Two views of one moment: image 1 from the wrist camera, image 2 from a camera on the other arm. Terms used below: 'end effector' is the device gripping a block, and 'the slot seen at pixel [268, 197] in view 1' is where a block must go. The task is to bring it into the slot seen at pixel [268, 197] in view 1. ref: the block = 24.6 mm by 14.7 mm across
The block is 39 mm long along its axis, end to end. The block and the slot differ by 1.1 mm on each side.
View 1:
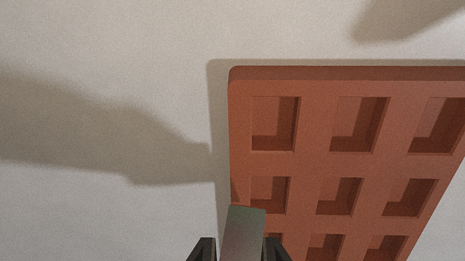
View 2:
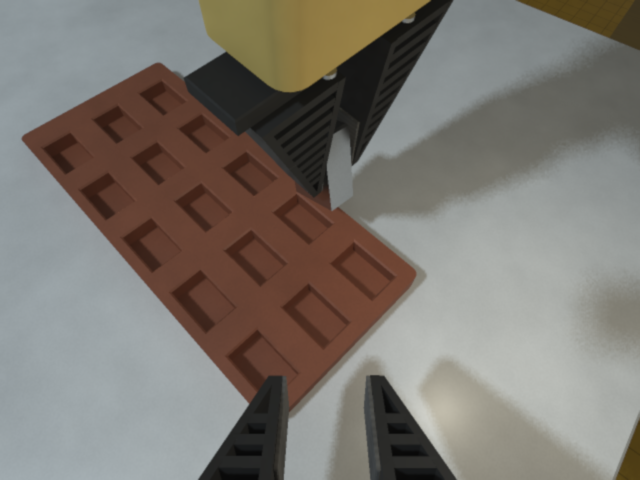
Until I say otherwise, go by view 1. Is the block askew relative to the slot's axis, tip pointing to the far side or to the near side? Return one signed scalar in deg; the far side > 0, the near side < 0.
-17
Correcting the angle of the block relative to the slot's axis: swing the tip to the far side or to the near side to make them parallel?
far side
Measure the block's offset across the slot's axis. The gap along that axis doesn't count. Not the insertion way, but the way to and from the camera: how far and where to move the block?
6 mm farther from the camera
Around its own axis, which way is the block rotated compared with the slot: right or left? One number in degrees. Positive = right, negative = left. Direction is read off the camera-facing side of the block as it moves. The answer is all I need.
0
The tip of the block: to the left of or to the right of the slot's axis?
left
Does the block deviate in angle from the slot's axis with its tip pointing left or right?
right
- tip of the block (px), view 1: (248, 216)
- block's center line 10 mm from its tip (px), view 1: (244, 239)
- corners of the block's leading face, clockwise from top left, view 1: (231, 203), (263, 208), (262, 227), (234, 223)
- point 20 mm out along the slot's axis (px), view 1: (270, 234)
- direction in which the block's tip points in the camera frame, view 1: [0.16, -0.81, 0.56]
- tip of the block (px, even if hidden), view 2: (324, 195)
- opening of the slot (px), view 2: (302, 217)
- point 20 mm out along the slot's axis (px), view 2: (301, 194)
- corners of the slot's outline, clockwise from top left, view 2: (273, 211), (296, 192), (332, 222), (308, 243)
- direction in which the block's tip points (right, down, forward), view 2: [0.11, 0.72, 0.69]
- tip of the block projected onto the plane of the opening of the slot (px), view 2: (323, 213)
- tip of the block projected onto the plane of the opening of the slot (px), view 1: (248, 188)
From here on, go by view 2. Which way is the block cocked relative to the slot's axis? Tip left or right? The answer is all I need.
right
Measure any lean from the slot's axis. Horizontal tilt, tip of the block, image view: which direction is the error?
Right
